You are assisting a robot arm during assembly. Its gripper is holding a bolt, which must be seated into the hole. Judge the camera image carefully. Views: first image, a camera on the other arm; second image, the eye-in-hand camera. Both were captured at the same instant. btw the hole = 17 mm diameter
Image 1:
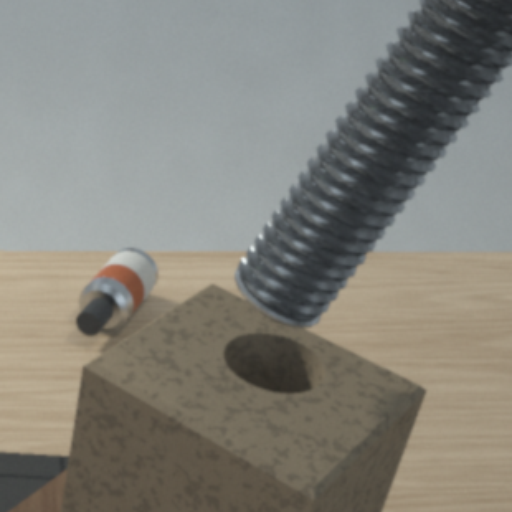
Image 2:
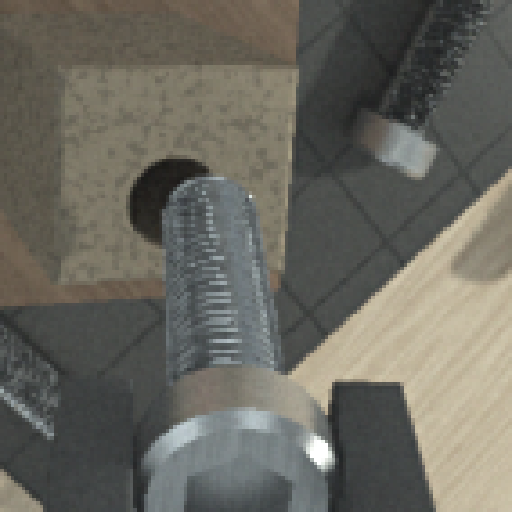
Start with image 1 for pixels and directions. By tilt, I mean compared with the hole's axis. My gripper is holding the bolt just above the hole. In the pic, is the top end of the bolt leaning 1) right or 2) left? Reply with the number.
1

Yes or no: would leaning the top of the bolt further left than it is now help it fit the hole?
yes

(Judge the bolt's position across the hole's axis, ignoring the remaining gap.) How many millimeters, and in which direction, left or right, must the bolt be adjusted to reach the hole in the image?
2.5 mm, right

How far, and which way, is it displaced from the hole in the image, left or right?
2.5 mm left
